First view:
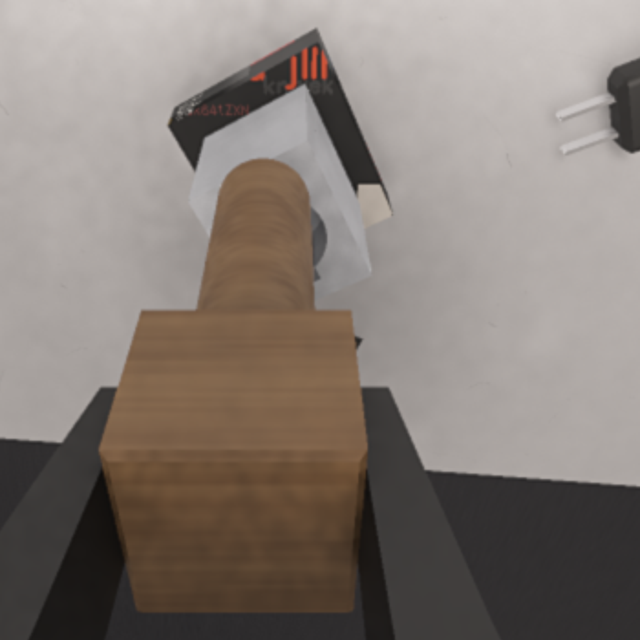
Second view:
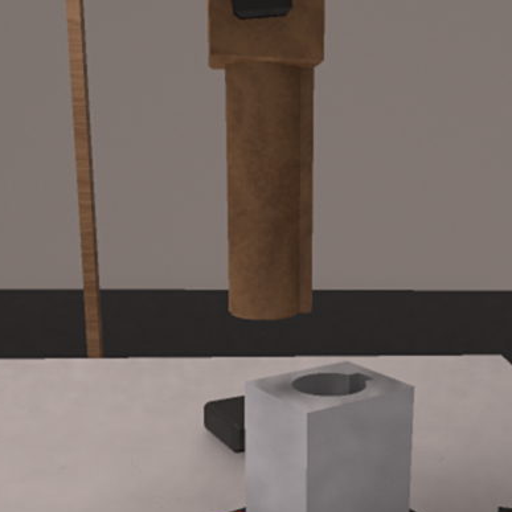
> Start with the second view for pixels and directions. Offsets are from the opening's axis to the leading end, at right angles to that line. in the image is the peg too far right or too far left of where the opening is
too far left

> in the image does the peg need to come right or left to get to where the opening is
right

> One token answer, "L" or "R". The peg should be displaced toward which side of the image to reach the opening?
R

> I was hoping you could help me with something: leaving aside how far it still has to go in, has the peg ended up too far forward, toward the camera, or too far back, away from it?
forward

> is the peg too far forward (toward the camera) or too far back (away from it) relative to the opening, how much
too far forward, 7.3 mm
